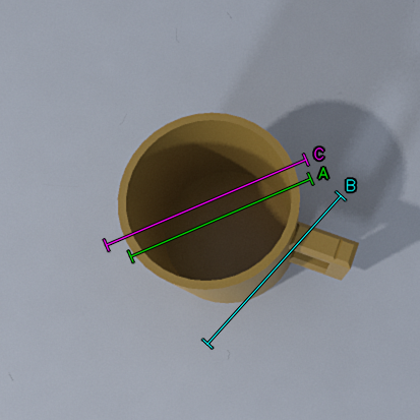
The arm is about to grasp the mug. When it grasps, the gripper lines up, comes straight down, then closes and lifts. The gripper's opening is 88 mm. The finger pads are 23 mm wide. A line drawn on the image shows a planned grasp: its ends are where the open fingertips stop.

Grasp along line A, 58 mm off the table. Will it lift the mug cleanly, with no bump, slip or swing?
Yes
